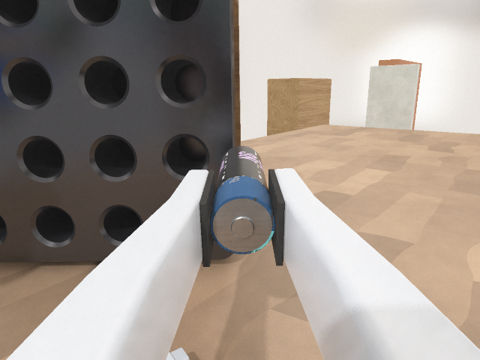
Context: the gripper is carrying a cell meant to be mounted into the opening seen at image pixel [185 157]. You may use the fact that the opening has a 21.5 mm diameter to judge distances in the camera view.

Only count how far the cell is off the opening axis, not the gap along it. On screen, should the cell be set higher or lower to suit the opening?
higher

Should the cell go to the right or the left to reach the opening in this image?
The left

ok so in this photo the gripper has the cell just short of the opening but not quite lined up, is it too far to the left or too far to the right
too far to the right

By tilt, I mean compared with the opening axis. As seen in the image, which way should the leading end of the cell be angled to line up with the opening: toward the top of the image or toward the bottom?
bottom
